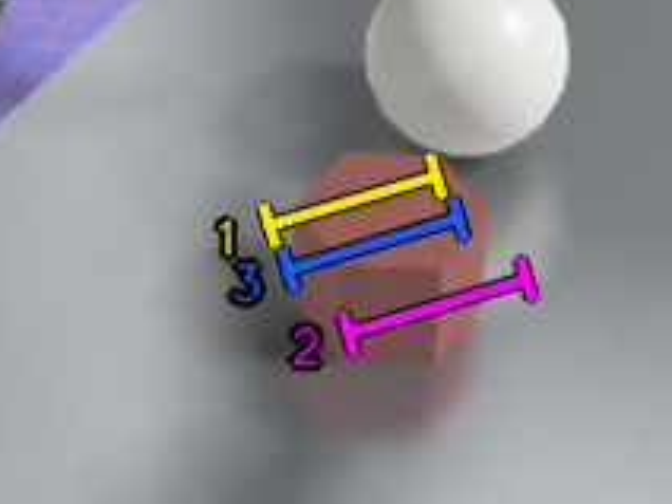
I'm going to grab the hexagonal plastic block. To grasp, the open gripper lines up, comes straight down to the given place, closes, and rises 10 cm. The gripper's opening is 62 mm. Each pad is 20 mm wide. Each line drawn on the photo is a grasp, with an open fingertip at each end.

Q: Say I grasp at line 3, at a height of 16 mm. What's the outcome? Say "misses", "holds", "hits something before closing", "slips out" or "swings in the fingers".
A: holds
